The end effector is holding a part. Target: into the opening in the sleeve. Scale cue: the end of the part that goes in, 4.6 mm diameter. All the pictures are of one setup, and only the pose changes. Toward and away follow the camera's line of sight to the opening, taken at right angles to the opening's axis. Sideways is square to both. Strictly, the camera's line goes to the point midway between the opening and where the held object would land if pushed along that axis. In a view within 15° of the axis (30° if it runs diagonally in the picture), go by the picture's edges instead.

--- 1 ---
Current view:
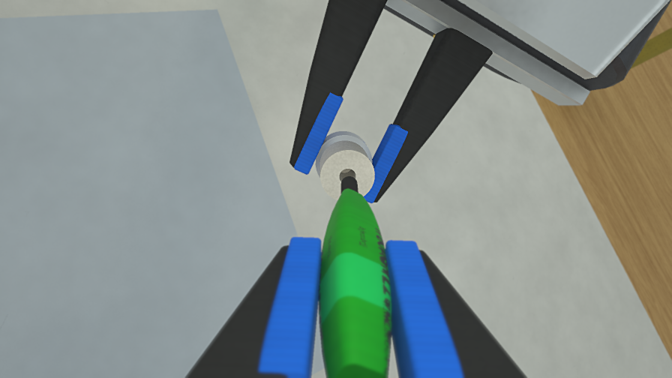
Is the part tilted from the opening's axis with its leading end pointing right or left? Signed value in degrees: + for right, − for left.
5
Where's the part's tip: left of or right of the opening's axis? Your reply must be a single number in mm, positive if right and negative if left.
0
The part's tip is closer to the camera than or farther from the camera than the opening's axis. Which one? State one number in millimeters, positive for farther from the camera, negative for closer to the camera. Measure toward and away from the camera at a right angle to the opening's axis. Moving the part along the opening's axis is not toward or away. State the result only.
-1
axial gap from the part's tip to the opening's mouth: 10 mm

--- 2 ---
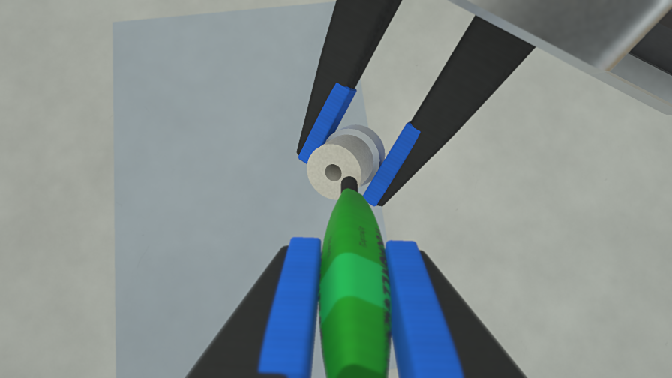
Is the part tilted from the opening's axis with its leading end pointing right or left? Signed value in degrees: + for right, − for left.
-20
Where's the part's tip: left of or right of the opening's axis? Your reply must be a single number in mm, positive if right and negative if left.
6
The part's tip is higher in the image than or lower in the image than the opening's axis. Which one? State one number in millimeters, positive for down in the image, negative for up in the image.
2
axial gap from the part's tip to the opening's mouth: 2 mm

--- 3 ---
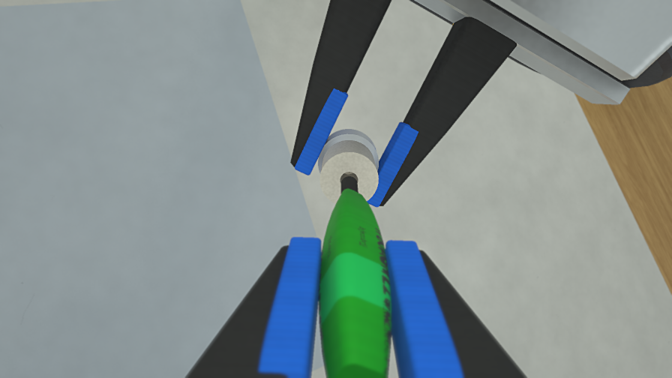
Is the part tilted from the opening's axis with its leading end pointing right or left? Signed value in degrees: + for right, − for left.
0
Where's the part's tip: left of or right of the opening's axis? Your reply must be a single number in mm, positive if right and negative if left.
0
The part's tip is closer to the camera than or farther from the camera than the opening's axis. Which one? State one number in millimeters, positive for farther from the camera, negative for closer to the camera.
0
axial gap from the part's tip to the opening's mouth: 3 mm

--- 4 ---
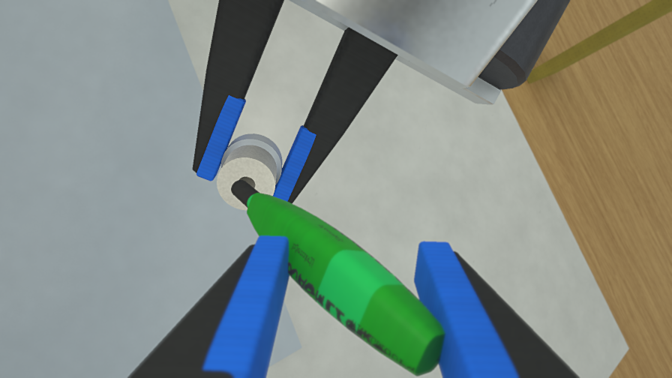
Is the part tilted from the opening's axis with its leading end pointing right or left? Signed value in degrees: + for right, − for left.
-29
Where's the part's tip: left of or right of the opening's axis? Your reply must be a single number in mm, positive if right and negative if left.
-2
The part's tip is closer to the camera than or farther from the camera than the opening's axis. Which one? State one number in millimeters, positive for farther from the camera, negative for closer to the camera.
-4
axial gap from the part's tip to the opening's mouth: 12 mm
